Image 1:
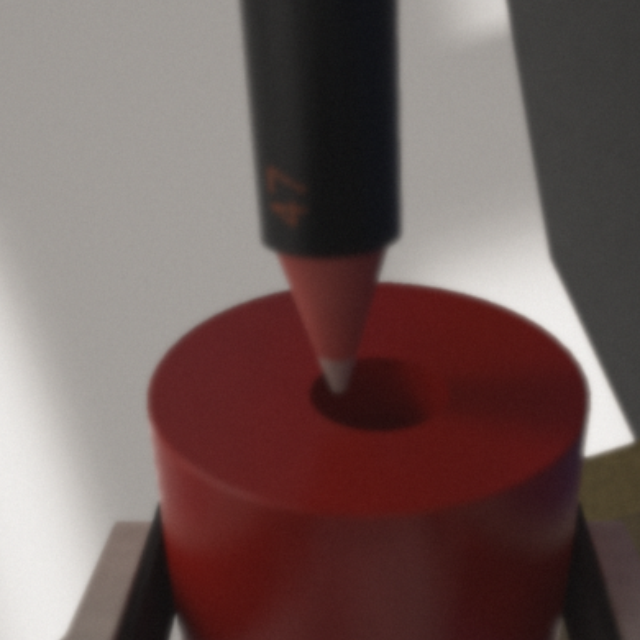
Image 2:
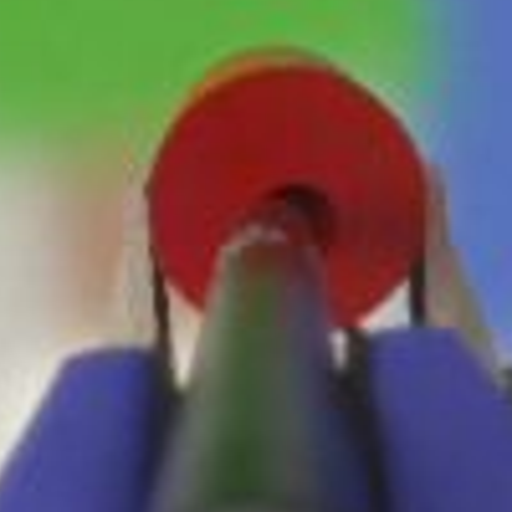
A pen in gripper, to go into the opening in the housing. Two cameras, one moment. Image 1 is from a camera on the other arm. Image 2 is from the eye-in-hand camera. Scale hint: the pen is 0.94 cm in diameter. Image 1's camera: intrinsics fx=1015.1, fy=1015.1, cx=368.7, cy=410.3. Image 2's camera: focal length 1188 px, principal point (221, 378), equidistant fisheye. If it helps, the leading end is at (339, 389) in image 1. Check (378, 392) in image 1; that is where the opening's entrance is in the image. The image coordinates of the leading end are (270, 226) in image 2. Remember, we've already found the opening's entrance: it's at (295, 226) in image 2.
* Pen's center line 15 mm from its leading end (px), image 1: (328, 183)
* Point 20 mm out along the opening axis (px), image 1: (380, 113)
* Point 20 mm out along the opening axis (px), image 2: (305, 267)
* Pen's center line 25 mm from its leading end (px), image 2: (269, 265)
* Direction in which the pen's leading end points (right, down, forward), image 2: [0.05, -0.27, 0.96]
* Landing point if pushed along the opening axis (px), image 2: (270, 226)
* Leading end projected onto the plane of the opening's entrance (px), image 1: (339, 391)
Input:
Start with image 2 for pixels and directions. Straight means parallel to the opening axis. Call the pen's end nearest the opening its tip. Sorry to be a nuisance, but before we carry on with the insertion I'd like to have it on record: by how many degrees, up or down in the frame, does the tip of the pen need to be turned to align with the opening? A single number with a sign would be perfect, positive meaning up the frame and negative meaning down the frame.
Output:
+3°
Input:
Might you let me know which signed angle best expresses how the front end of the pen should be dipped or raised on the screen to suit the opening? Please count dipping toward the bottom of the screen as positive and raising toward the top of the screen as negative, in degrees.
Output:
-3°
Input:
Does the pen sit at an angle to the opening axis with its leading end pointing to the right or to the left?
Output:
Right
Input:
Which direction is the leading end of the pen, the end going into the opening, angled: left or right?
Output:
right
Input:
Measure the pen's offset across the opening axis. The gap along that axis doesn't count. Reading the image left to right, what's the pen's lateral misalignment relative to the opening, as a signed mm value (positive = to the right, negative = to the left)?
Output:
-3 mm
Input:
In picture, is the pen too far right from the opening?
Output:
No
